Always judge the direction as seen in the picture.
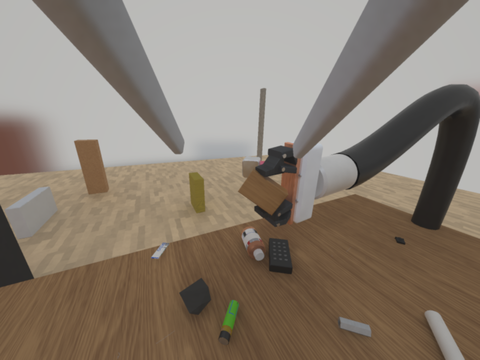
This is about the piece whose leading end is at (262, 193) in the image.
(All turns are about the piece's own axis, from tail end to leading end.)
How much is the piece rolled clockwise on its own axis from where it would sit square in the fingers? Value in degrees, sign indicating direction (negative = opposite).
32

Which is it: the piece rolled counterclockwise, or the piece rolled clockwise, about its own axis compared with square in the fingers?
Clockwise
